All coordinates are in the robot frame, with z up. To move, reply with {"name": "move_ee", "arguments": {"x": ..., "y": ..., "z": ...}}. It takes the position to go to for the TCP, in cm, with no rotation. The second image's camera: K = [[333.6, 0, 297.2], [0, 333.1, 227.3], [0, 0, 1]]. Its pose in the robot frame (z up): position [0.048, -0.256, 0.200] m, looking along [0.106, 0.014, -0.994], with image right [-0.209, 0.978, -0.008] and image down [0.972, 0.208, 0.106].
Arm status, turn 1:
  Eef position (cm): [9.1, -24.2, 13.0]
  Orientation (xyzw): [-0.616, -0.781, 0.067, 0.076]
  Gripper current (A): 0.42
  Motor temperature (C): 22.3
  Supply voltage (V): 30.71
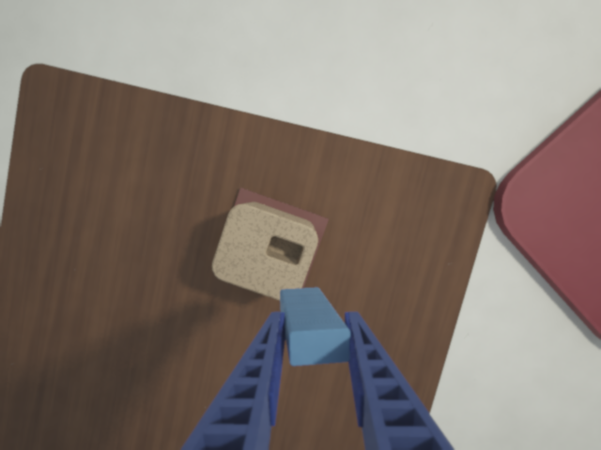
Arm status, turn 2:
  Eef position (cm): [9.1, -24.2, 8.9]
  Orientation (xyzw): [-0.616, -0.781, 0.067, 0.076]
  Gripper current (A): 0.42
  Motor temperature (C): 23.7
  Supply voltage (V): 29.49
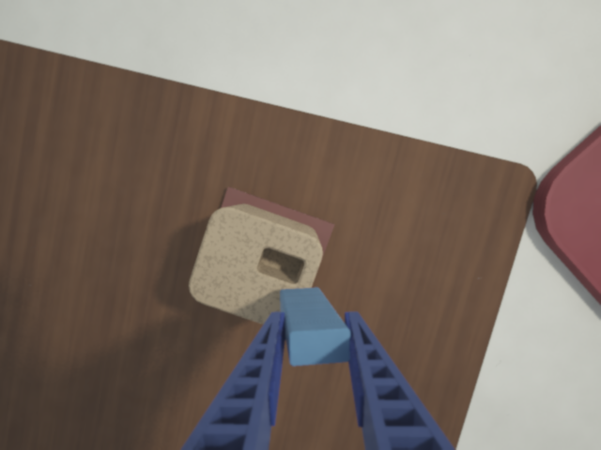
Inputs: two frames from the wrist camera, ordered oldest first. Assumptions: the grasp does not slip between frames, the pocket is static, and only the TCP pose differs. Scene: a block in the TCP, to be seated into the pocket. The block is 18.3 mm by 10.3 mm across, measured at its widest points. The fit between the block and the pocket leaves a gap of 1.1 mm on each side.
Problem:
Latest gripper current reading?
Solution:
0.42 A
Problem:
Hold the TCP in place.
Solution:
{"name": "move_ee", "arguments": {"x": 9.1, "y": -24.2, "z": 8.9}}
